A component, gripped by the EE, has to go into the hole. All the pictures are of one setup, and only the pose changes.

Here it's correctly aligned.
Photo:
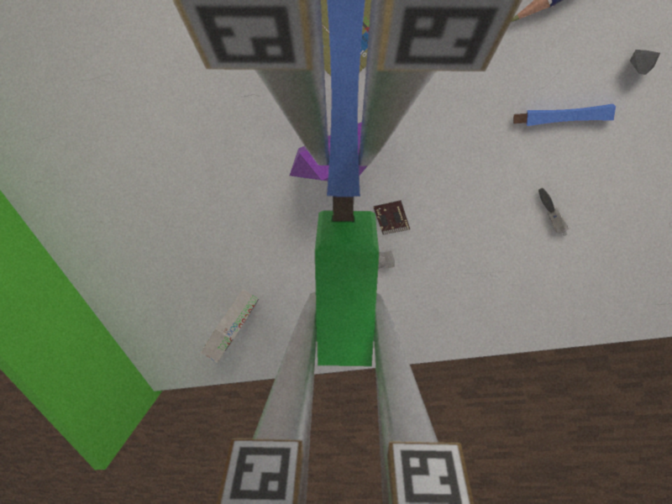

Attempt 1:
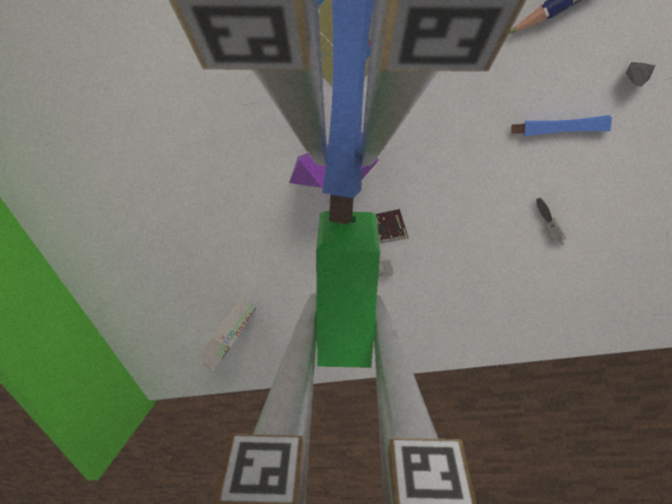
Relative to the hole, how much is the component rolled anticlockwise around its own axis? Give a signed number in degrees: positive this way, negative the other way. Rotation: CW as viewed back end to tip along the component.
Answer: -18
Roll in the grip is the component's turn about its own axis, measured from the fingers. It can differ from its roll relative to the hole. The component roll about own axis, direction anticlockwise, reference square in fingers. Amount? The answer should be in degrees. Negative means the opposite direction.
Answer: -18
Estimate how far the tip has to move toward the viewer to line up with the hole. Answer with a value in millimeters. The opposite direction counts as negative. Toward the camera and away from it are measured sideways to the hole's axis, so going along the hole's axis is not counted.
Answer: -3.2
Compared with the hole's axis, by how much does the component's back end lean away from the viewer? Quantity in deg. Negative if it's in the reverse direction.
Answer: 5
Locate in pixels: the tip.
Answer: (340, 221)
